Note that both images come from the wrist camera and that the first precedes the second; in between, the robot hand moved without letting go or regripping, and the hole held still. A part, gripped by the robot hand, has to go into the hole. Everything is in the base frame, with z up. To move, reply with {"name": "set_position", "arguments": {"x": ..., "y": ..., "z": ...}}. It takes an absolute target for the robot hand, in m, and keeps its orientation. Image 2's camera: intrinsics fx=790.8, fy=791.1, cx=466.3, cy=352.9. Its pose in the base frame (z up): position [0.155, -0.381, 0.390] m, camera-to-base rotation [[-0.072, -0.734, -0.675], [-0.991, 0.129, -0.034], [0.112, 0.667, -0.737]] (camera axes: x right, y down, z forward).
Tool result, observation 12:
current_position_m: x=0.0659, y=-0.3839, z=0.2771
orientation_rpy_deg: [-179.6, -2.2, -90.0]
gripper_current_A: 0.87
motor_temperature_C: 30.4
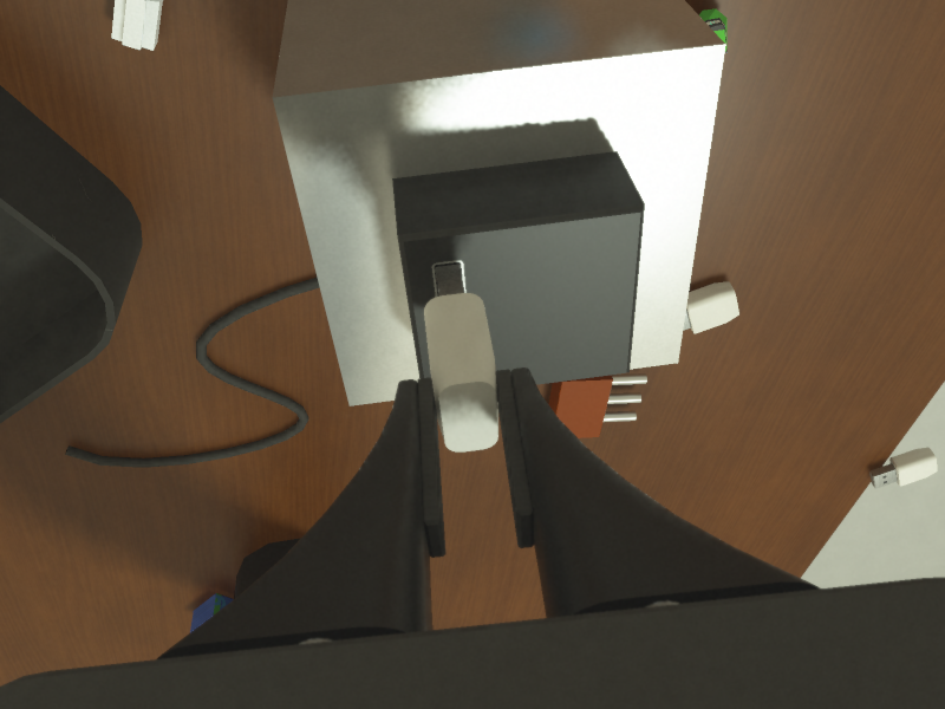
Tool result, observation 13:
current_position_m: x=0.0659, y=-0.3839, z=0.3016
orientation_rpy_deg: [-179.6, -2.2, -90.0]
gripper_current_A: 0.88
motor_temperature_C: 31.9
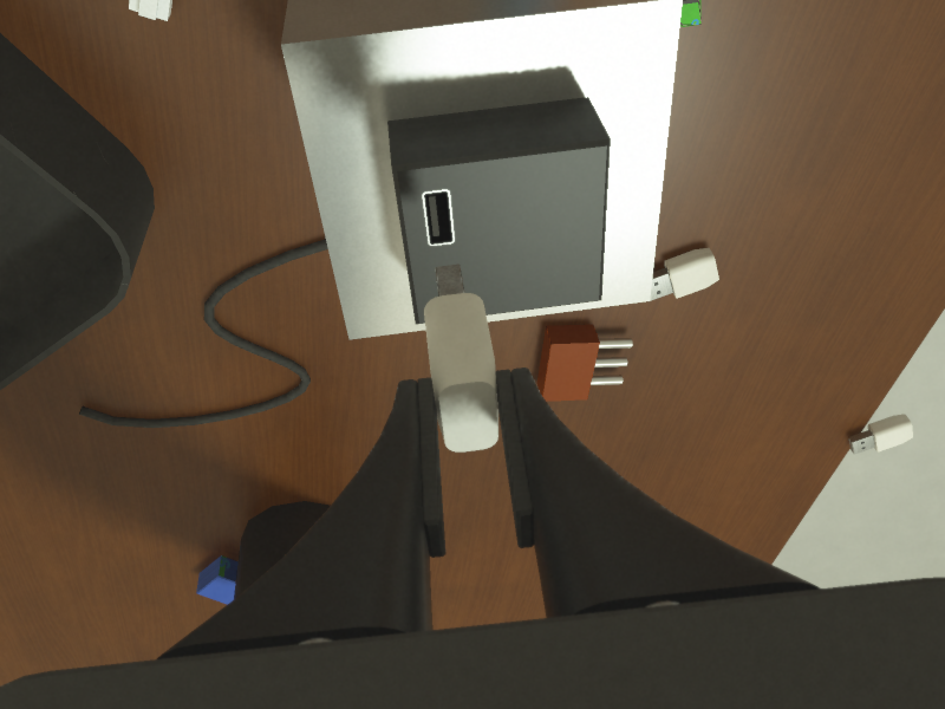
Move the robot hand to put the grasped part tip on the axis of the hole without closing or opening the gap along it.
{"name": "set_position", "arguments": {"x": 0.0659, "y": -0.3839, "z": 0.3016}}
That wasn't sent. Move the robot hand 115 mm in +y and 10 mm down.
{"name": "set_position", "arguments": {"x": 0.0659, "y": -0.2689, "z": 0.2916}}
